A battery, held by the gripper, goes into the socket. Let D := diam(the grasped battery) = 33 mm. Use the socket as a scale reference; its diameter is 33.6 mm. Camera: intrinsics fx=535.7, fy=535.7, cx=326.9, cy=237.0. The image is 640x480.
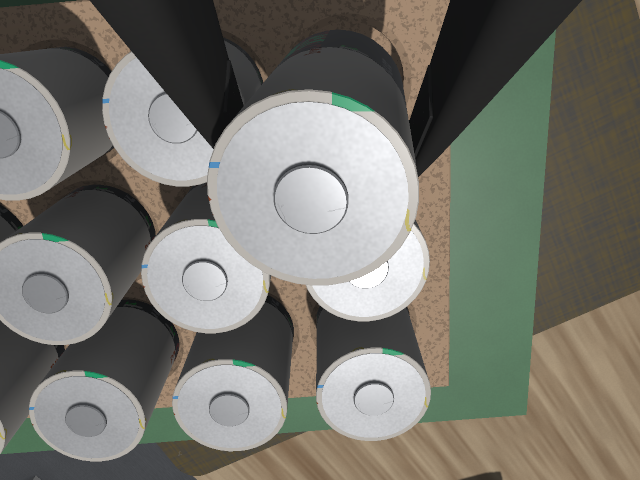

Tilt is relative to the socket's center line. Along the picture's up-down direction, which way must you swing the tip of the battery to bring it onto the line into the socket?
Downward
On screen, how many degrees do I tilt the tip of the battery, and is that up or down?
6°, down
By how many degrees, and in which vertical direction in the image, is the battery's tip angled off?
6° up
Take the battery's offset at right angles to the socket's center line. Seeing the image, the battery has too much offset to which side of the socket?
The left
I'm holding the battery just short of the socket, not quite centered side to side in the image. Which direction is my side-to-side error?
Leftward.
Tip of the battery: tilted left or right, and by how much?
Right by 6°
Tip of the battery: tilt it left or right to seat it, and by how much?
Left by 6°
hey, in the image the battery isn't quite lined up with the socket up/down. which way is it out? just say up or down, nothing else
down
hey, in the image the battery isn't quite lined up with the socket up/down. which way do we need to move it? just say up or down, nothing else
up
